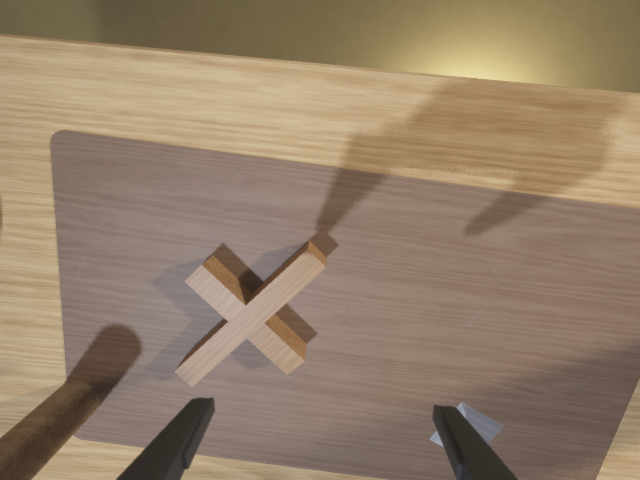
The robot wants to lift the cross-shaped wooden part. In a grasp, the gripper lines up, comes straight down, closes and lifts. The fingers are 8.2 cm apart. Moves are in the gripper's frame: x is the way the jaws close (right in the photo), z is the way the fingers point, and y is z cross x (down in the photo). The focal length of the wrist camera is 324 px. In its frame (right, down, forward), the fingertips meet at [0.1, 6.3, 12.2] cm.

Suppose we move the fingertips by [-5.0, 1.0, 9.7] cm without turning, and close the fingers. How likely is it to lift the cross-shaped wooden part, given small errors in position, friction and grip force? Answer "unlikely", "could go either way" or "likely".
likely

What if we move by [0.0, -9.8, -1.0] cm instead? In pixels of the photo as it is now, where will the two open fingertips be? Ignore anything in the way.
[181, 128] and [480, 133]

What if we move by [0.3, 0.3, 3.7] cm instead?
[246, 352] and [414, 357]

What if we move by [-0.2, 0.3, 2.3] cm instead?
[228, 371] and [411, 377]

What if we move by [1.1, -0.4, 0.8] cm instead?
[248, 380] and [455, 387]

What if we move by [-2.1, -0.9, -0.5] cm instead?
[148, 390] and [379, 398]

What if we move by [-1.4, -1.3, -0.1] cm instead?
[173, 373] and [397, 380]

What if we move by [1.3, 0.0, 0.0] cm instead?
[250, 404] and [468, 412]

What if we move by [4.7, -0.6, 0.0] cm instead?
[339, 395] and [563, 402]
